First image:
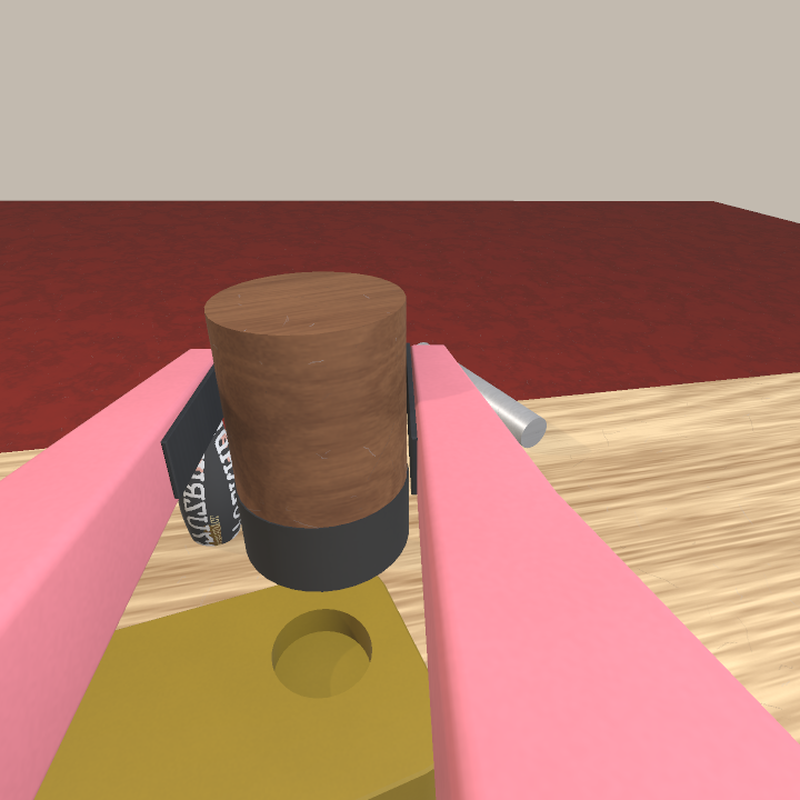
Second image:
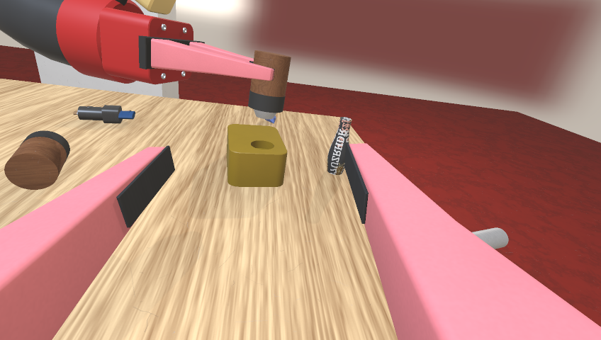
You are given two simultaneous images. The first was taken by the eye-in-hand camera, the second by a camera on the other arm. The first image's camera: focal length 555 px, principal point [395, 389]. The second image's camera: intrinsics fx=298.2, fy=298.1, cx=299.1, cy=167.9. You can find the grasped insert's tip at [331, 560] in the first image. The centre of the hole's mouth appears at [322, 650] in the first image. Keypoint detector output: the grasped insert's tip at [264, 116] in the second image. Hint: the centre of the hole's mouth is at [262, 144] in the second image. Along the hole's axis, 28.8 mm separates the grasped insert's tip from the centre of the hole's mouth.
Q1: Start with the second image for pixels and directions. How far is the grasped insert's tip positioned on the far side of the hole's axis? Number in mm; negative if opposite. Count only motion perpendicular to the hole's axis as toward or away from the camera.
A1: -2.1
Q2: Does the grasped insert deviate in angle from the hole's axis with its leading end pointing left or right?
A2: Left
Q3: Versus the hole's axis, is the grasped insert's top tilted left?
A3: No
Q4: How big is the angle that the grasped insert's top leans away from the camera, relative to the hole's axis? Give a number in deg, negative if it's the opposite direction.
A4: 3
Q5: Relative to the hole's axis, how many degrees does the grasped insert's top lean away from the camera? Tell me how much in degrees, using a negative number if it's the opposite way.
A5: 3
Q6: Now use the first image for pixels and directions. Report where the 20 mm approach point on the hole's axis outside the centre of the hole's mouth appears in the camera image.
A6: [321, 589]
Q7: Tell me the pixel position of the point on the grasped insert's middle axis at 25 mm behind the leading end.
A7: [321, 458]
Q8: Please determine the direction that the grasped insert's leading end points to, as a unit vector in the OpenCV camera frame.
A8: [0.02, 0.89, 0.46]
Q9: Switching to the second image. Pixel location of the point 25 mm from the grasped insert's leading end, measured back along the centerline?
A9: [268, 89]
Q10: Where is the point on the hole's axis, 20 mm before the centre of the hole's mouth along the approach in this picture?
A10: [264, 125]
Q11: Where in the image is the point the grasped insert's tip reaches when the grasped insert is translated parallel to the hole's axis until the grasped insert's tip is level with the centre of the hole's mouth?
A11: [261, 145]
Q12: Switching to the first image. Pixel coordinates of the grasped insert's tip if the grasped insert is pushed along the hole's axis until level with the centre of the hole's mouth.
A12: [331, 651]
